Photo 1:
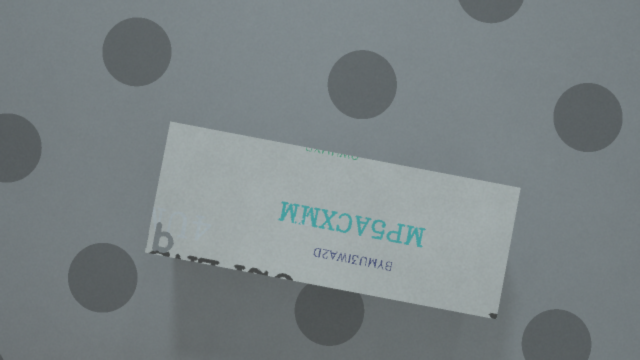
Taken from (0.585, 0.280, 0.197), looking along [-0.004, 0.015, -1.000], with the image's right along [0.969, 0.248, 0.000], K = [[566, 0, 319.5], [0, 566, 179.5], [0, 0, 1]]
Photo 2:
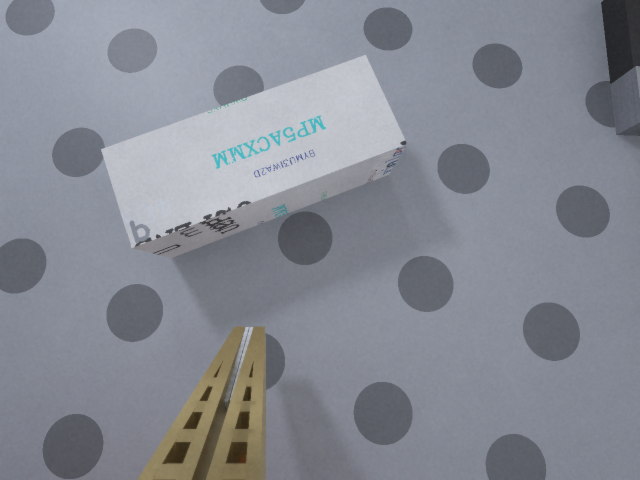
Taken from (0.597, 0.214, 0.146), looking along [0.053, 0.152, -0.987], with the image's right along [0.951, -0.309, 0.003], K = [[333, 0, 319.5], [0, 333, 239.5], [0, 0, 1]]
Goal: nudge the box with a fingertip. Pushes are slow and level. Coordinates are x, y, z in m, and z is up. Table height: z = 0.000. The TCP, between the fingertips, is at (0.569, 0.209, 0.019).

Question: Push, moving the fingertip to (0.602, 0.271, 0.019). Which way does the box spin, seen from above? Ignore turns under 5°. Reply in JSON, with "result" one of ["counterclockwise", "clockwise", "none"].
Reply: {"result": "counterclockwise"}
